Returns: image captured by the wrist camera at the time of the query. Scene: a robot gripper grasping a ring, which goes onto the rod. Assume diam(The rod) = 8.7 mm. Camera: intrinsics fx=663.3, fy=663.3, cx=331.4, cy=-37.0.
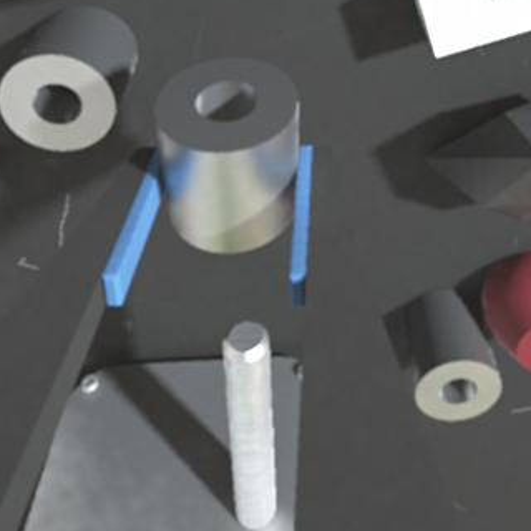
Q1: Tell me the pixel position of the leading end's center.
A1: x=234, y=198
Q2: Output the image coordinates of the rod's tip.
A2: x=245, y=336
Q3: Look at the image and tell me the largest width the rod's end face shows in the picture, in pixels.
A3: 35 px
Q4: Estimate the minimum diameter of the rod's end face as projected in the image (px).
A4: 30 px
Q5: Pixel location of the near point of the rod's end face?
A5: x=246, y=352
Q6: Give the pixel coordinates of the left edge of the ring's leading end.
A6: x=169, y=206
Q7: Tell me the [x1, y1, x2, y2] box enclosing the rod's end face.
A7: [228, 321, 262, 352]
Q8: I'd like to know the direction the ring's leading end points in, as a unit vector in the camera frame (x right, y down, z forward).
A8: [-0.02, 0.87, 0.49]
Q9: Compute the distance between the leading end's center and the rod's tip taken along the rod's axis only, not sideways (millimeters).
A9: 35.7 mm
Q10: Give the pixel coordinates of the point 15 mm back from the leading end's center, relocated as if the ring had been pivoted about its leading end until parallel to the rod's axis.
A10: x=230, y=123
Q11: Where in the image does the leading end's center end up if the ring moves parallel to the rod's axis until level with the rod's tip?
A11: x=244, y=349
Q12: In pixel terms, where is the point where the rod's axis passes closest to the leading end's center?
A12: x=236, y=187
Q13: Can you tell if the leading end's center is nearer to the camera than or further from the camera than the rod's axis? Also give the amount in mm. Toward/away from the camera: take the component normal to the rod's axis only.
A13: Nearer, 2.7 mm
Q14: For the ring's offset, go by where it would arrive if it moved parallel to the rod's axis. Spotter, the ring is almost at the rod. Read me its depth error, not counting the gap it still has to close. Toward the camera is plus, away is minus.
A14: +2.7 mm
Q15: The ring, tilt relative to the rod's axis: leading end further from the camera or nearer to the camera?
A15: Further
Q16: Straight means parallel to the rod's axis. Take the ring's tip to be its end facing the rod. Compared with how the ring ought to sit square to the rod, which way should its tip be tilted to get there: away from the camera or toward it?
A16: Toward it
